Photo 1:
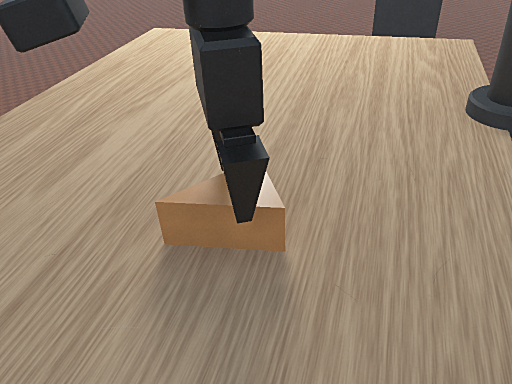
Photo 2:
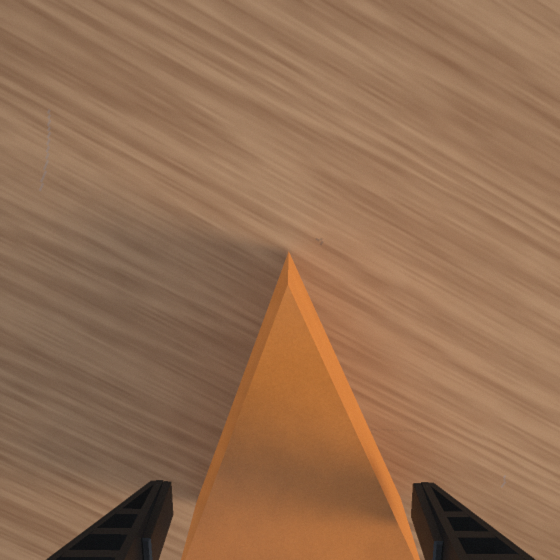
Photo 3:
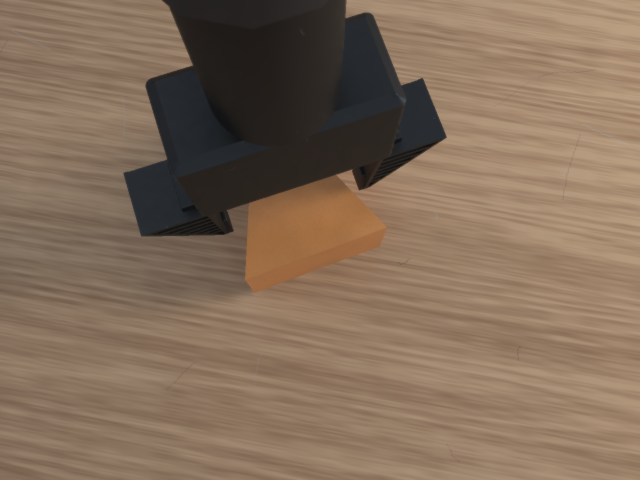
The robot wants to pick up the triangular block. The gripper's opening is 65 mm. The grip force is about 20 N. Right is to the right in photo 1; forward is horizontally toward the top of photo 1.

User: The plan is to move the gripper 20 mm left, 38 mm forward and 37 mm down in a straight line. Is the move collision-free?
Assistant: No
